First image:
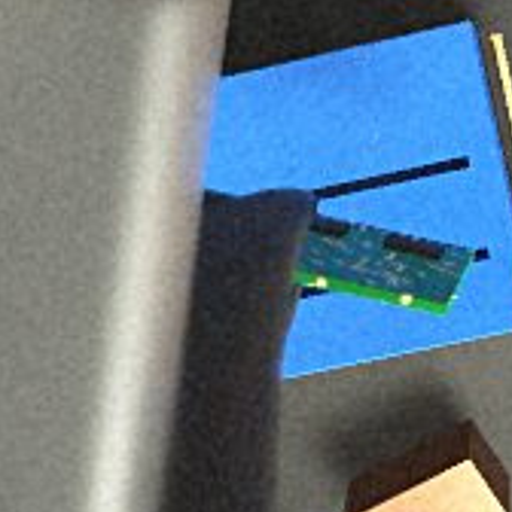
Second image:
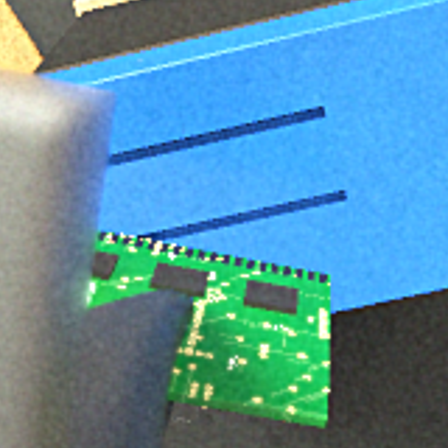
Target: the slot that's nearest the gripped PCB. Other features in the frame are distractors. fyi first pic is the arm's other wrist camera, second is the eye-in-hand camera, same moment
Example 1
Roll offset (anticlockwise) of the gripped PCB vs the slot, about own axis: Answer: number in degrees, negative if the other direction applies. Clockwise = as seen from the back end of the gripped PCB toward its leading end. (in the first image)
-25

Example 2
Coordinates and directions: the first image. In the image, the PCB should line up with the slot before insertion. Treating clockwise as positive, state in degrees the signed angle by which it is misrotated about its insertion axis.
+25°

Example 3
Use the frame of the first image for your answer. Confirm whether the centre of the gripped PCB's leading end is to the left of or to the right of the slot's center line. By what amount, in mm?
right, 3 mm

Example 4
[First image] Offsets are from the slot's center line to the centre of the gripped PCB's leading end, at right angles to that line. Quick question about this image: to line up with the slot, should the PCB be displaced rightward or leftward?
It should be displaced leftward.

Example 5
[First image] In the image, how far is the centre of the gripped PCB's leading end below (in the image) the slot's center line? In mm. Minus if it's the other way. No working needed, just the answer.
4

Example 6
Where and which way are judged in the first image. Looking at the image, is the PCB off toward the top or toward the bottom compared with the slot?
It's off toward the bottom of the image.

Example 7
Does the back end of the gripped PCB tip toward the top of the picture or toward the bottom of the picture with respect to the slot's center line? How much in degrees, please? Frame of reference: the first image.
down, 2°
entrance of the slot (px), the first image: (337, 190)
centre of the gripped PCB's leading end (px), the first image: (330, 221)
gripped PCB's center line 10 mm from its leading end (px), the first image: (316, 229)
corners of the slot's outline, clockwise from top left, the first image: (207, 212), (467, 155), (470, 167), (210, 224)
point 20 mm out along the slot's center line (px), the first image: (312, 197)
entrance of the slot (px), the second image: (223, 222)
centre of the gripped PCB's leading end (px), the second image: (194, 252)
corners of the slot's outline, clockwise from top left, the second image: (100, 244), (344, 189), (347, 200), (104, 253)
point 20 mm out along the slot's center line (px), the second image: (212, 271)
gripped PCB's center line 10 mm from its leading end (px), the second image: (186, 278)
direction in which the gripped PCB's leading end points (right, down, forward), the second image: [-0.01, -0.47, 0.88]
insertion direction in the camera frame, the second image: [-0.02, -0.50, 0.86]
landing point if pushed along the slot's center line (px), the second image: (206, 203)
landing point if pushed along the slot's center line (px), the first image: (353, 212)

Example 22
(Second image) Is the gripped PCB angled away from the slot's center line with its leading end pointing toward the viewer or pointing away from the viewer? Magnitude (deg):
away, 2°
